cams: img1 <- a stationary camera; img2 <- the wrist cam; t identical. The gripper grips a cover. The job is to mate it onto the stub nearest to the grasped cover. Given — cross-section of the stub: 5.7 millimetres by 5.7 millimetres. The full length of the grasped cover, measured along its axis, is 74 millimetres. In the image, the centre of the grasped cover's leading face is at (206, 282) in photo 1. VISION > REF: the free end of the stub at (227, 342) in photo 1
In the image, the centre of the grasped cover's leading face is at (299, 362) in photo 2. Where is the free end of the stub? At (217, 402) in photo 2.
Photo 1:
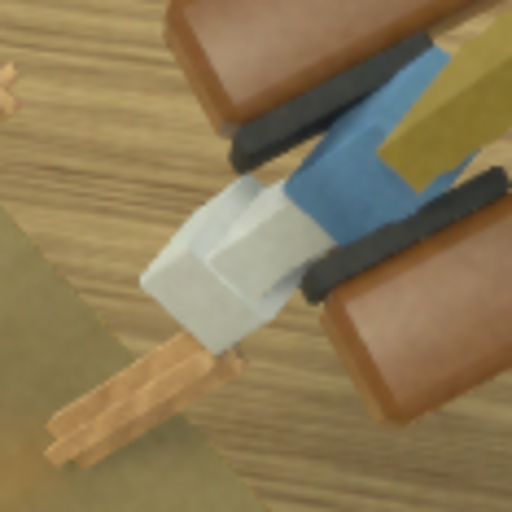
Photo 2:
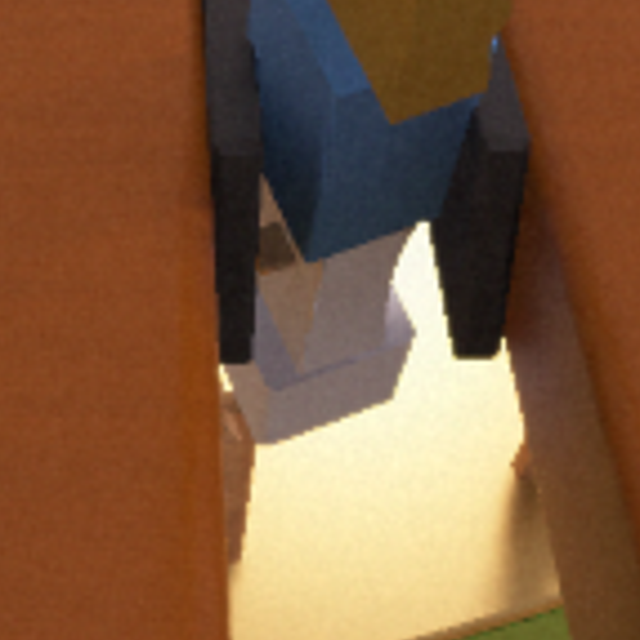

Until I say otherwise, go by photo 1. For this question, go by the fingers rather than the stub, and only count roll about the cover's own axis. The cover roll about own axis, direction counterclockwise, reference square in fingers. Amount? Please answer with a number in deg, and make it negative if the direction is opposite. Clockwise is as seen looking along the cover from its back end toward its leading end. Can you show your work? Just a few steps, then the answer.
Across its leading end, its midline runs from (166, 245) to (247, 320)
Square in the fingers, that would run from (180, 234) to (233, 331)
So it's rolled about 21° counterclockwise
Answer: 21
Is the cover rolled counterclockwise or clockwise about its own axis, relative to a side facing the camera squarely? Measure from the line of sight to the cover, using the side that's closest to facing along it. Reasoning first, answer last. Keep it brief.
Across its leading end, its midline runs from (166, 245) to (247, 320)
Square to the camera, that would run from (174, 237) to (239, 328)
So it's rolled about 13° counterclockwise
Answer: counterclockwise
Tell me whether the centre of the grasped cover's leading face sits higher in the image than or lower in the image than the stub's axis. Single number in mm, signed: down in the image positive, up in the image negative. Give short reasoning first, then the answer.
Leading end at (206, 282), stub at (227, 342)
Gap along the axis ≈ 4.1 mm
Pushed straight on, it lands at (188, 295)
Its miss has a component of 42.9 px up in the image
Scale that way ≈ 10.86 px/mm
Offset = 42.9 / 10.86 = 4.0 mm
Answer: -4.0
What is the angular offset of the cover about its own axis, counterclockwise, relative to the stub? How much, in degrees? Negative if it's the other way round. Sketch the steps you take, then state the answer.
Across its leading end, its midline runs from (166, 245) to (247, 320)
Matched to the stub, that would run from (169, 241) to (243, 324)
So it's rolled about 6° counterclockwise
Answer: 6
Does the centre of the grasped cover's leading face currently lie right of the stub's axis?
no
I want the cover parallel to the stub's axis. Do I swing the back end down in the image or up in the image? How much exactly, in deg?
down, 1°
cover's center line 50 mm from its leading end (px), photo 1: (467, 98)
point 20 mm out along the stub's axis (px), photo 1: (322, 281)
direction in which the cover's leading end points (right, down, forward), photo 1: [-0.36, 0.35, 0.87]
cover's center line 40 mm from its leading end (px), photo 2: (363, 52)
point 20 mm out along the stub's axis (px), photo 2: (226, 278)
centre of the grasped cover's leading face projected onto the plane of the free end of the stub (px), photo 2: (295, 385)
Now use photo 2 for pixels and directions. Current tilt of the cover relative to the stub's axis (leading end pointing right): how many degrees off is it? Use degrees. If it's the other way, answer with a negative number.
-1
